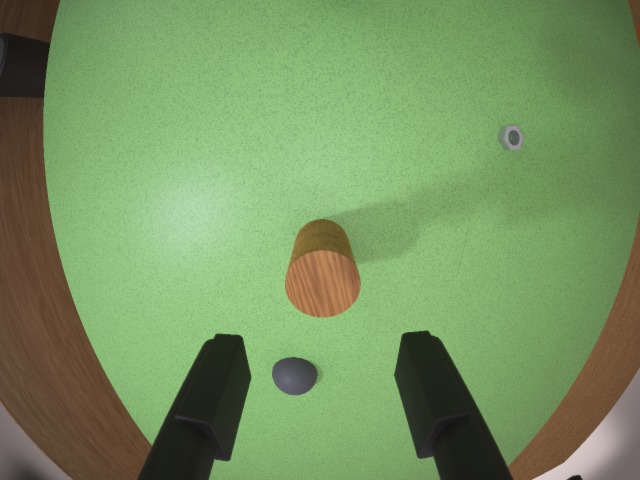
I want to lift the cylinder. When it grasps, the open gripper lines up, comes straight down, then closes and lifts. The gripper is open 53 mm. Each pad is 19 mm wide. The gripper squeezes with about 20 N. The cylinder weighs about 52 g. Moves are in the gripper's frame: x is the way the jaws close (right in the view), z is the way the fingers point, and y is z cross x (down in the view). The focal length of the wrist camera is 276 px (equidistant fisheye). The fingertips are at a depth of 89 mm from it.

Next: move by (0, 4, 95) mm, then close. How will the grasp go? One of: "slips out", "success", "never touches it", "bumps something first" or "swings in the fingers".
success
